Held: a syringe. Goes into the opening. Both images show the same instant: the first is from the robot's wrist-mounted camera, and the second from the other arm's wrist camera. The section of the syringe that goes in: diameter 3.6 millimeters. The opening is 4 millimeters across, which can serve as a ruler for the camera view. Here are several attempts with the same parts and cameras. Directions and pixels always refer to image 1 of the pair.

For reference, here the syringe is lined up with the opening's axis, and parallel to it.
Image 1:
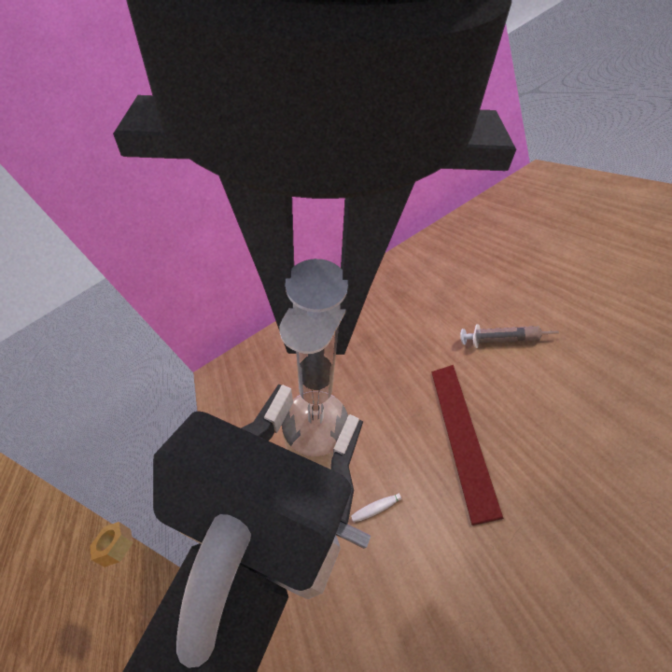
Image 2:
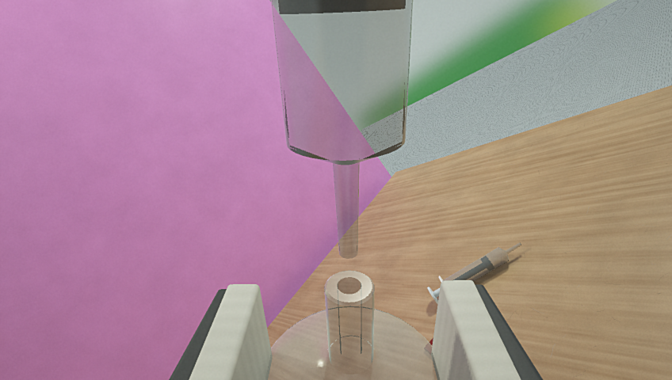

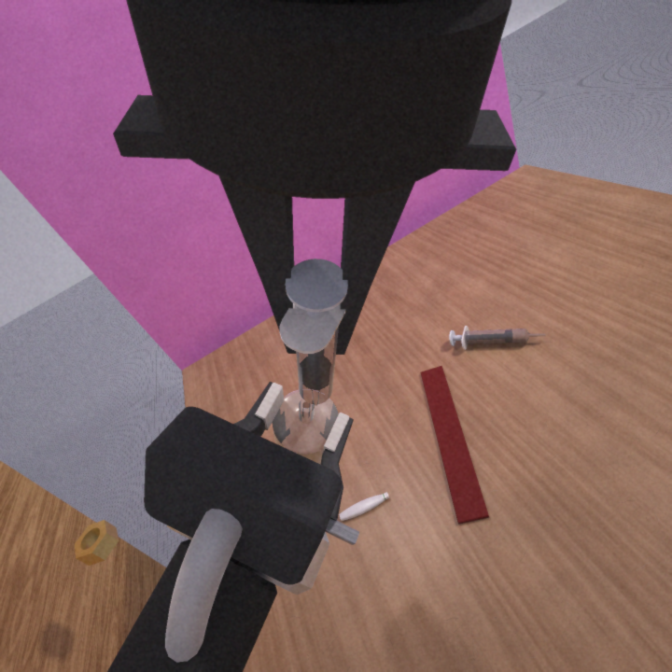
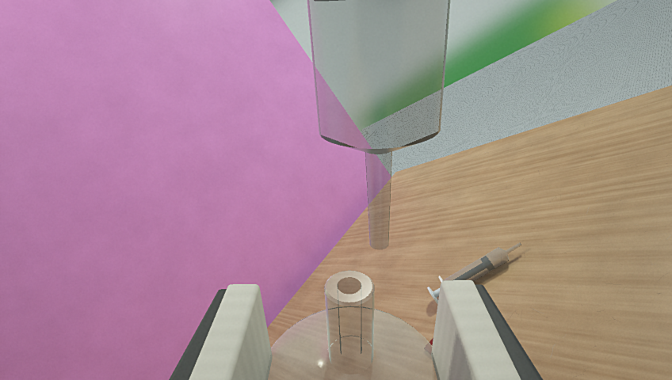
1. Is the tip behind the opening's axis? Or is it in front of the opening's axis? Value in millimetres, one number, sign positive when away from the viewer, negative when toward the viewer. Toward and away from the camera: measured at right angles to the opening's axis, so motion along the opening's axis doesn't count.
-2
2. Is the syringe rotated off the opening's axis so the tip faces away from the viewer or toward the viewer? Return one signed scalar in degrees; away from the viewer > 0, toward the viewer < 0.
0
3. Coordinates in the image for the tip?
(315, 402)
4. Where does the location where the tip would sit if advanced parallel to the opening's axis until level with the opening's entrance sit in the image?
(315, 408)
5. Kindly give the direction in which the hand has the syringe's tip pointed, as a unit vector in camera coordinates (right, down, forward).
[-0.04, 0.49, 0.87]

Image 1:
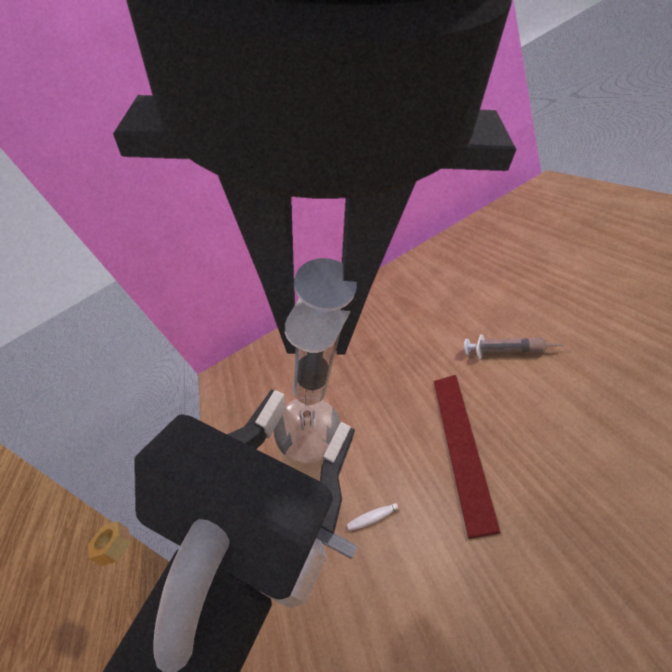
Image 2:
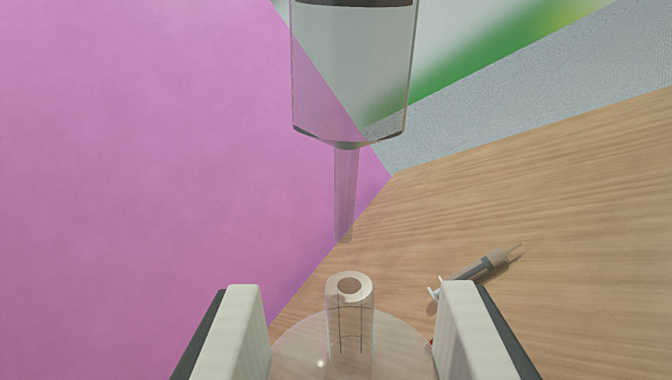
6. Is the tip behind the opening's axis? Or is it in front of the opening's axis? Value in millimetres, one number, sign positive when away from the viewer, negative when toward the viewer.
3
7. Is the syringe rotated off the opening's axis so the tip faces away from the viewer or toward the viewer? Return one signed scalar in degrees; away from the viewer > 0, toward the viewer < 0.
0
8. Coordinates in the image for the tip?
(307, 403)
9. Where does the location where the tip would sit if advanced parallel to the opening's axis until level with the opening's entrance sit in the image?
(307, 409)
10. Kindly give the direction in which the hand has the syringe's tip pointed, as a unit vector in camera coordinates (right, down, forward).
[-0.11, 0.50, 0.86]
